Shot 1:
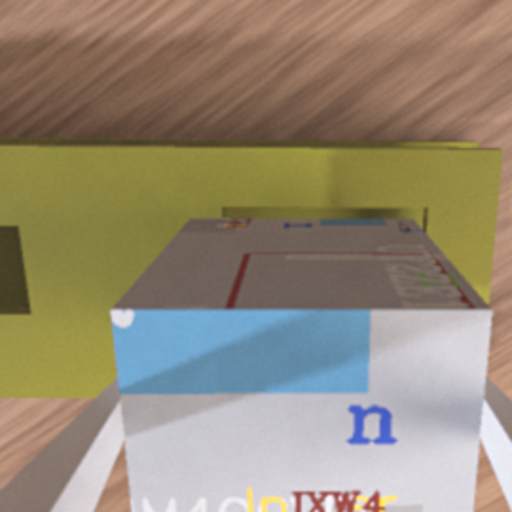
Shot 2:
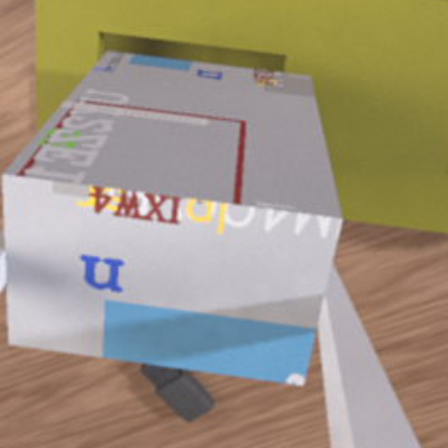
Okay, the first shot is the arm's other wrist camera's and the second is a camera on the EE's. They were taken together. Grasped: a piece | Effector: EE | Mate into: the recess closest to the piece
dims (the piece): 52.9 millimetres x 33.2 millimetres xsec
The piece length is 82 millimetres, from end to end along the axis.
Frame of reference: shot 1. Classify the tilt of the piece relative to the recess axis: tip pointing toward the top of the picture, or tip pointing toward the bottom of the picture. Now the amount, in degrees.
0°
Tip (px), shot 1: [302, 287]
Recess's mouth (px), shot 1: [324, 272]
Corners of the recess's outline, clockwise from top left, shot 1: [221, 206], [428, 207], [420, 333], [226, 333]
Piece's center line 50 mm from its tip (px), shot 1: [302, 352]
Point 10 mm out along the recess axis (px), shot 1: [325, 280]
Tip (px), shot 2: [201, 124]
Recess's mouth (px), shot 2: [186, 101]
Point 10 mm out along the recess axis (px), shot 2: [183, 112]
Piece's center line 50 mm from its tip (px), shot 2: [182, 204]
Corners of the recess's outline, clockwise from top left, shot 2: [98, 31], [287, 55], [268, 166], [94, 143]
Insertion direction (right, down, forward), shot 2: [0.09, -0.48, 0.87]
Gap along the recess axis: 18.2 mm
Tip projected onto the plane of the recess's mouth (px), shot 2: [206, 104]
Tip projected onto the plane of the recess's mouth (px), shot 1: [302, 271]
